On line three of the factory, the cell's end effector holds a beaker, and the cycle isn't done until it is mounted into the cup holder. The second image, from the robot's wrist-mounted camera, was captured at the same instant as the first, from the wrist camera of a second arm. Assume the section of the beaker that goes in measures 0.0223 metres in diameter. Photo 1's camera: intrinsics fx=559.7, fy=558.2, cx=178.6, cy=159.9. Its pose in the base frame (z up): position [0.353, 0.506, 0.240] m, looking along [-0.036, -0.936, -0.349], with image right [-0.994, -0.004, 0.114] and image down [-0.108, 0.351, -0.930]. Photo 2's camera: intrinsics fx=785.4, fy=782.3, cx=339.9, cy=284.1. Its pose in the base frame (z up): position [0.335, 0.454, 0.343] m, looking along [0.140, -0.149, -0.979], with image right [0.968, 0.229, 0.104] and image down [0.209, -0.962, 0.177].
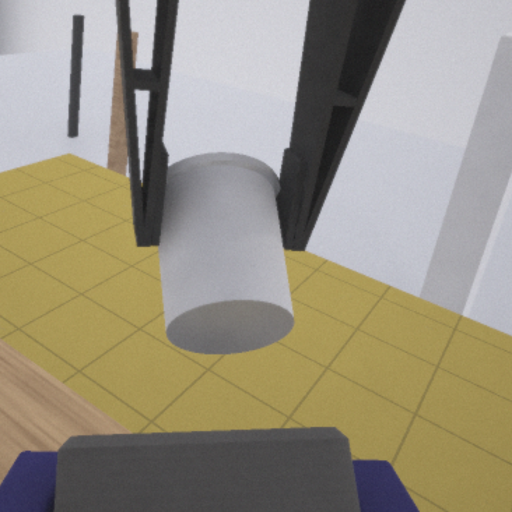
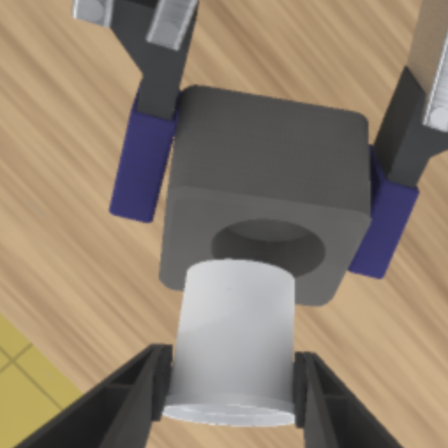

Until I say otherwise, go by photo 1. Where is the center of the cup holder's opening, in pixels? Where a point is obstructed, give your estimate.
x=185, y=437

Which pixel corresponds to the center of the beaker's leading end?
x=230, y=329

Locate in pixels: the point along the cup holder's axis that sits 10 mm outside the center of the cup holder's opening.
x=183, y=378

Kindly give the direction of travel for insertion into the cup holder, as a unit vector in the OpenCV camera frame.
[0.04, 0.87, -0.48]

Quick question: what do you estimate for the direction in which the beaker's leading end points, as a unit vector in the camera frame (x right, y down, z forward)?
[0.06, 0.76, -0.65]

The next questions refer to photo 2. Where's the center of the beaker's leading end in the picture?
x=241, y=277

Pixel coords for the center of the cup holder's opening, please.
x=268, y=251

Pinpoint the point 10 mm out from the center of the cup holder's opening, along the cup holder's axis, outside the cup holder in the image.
x=266, y=288

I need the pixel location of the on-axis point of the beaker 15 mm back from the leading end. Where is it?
x=235, y=347

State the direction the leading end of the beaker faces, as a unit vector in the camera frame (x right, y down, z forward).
[0.04, -0.95, 0.31]

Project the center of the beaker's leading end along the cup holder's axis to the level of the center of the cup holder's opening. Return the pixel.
x=245, y=215

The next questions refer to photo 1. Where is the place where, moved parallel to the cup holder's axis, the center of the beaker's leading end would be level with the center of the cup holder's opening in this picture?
x=238, y=431

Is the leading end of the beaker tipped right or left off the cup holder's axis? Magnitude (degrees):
1.9 deg right

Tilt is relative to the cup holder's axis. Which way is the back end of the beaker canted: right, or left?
It's canted left.

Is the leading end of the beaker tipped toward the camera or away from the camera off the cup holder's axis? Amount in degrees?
11.5 deg toward

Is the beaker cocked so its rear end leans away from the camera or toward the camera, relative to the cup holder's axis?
away

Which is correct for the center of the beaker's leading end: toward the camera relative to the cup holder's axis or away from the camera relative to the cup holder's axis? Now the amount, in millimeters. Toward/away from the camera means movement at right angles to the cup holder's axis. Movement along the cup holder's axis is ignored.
12.6 mm toward

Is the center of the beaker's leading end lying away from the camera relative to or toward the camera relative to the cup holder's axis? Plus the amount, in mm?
12.6 mm toward

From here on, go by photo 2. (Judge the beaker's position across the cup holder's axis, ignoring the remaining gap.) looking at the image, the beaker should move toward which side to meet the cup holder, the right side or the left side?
the right side

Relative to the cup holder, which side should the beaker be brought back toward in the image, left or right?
Right

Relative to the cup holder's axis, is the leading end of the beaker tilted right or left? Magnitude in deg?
0.8 deg right

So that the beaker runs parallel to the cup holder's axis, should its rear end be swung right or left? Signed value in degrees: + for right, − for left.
0.8

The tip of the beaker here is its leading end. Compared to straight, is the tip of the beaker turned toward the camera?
Yes
